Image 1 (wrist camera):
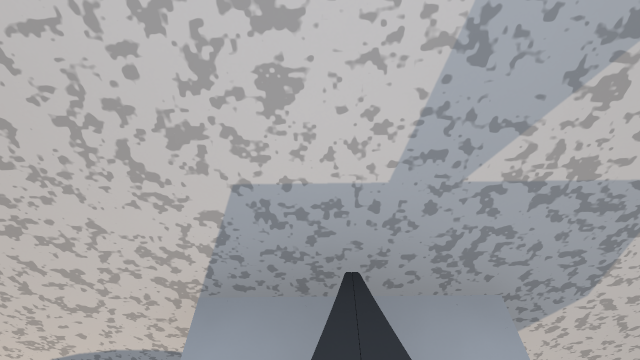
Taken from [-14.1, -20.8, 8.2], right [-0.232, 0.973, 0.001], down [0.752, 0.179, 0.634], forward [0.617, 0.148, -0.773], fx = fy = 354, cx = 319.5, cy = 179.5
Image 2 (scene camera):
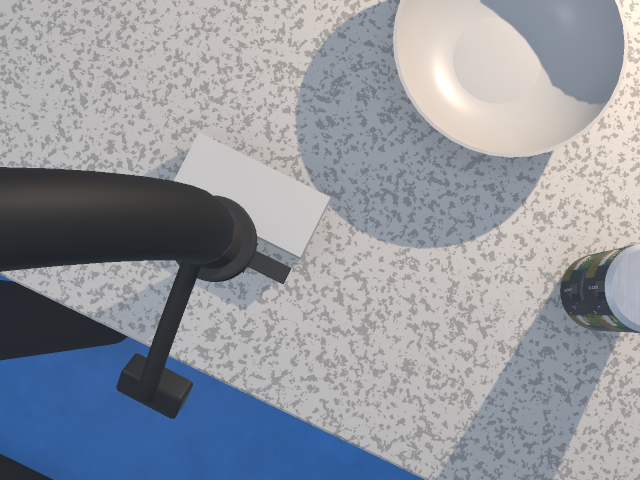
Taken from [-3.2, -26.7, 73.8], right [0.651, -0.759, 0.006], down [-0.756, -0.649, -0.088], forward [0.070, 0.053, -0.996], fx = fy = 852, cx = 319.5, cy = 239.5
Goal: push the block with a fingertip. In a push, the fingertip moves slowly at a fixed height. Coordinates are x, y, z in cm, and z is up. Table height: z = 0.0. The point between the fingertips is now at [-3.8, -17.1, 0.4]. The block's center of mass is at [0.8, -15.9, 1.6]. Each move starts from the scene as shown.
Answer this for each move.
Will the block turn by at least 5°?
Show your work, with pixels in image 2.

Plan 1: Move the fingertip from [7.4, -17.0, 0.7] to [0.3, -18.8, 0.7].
Center of mass: [250, 196]
Path: [310, 149] to [272, 224]
Looking along the push, its line passes 2.6 cm left of the center of mass.
Pushing on the left turns it clockwise.
Answer: Yes

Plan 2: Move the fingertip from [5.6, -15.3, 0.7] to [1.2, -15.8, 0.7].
Center of mass: [250, 196]
Path: [281, 152] to [252, 194]
Looking along the push, its line passes 0.1 cm right of the center of mass.
That leaves almost no lever to turn it.
Answer: No
